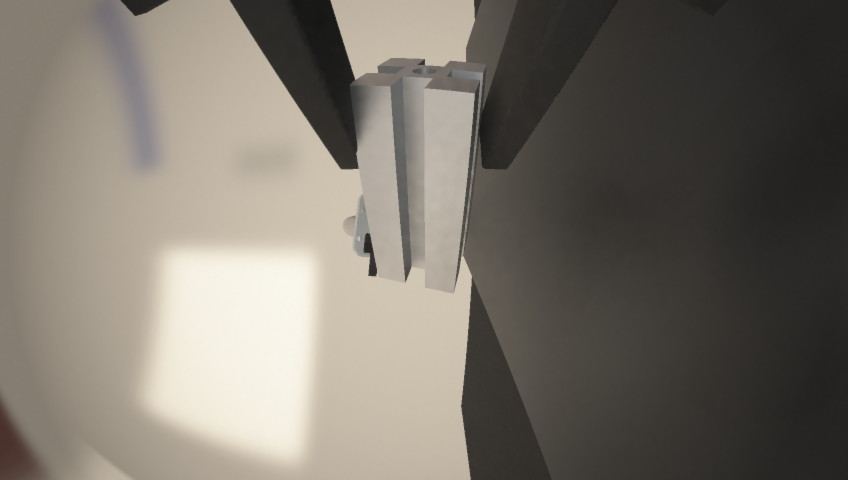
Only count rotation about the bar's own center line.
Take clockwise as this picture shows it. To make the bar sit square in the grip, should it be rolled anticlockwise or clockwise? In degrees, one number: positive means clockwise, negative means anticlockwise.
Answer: -15
